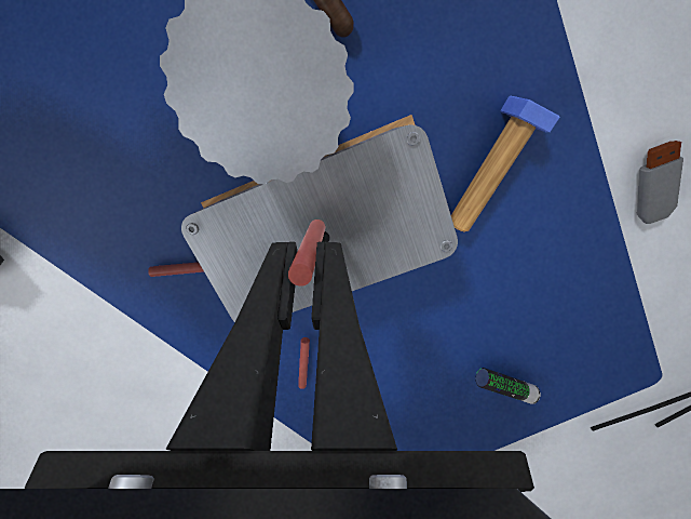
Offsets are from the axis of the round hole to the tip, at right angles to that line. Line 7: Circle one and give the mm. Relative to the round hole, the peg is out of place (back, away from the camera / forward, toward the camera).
Forward, toward the camera, 8.8 mm
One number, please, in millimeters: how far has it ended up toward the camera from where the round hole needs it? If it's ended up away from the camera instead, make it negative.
+8.8 mm
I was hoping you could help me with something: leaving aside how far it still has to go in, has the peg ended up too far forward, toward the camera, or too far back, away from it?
forward
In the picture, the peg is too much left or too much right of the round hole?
Too much left
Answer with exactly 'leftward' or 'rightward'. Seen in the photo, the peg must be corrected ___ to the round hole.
rightward
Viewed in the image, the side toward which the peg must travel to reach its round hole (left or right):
Right
